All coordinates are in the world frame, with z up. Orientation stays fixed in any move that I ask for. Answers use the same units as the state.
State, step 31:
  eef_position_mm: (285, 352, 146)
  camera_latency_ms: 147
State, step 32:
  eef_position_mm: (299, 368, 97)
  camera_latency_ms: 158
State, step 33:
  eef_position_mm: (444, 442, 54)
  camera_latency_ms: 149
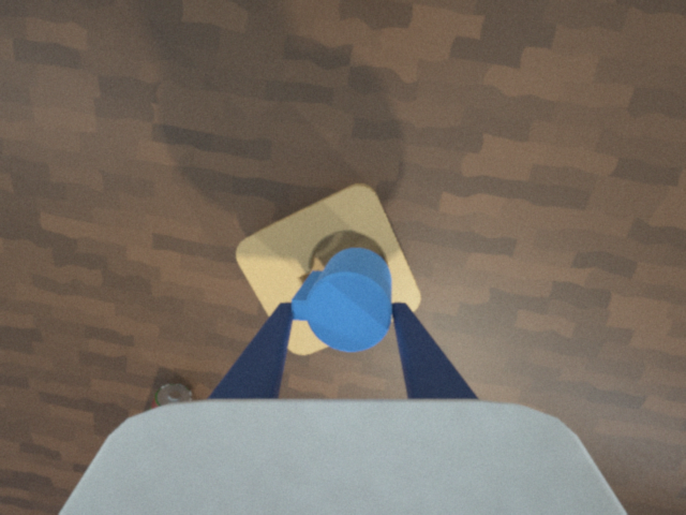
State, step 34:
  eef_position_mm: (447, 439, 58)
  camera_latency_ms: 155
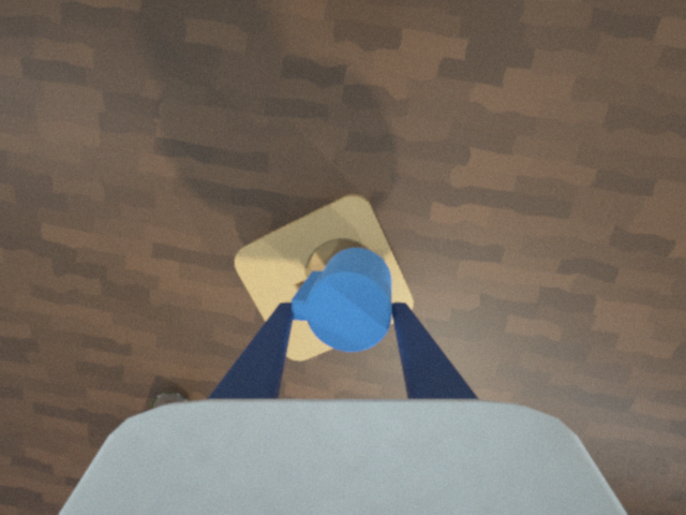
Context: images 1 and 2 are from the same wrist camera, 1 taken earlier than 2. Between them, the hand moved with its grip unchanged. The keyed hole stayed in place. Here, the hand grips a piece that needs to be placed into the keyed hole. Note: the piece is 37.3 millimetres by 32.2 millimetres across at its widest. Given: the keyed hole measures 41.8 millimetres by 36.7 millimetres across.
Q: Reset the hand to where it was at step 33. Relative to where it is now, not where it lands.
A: (-3, 3, -4)

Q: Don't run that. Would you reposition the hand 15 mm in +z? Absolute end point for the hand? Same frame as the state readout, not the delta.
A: (447, 439, 73)

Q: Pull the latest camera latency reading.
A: 155 ms
